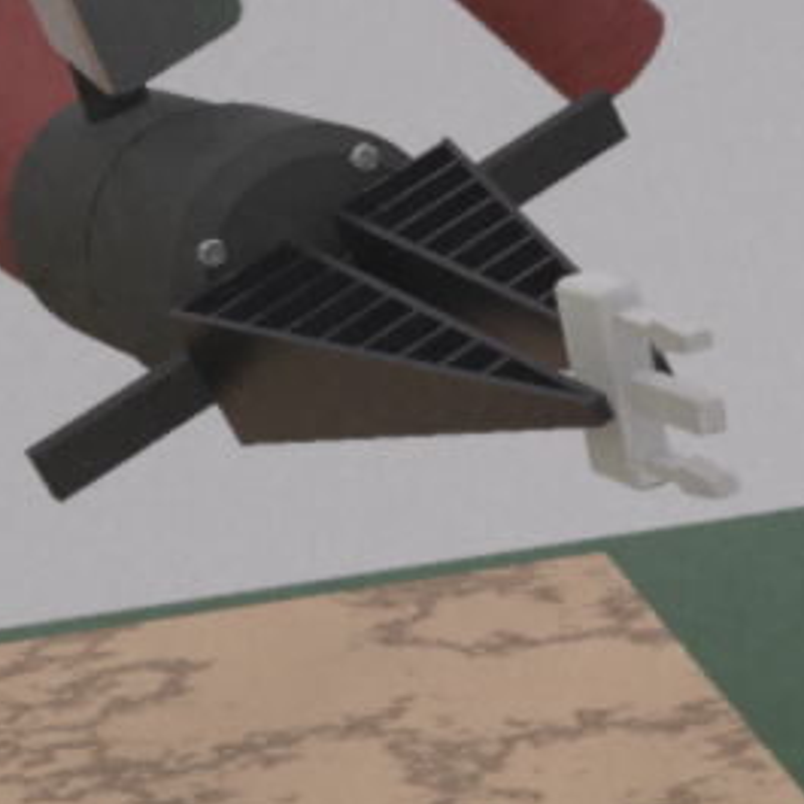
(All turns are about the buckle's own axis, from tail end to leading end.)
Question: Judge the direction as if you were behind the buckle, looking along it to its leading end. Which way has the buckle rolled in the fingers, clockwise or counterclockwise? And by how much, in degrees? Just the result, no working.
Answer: 16 deg counterclockwise
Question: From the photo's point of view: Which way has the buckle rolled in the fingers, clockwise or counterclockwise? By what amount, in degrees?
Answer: 16 deg clockwise
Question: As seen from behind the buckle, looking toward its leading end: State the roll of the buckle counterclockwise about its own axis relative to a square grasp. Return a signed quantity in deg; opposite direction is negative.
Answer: 16
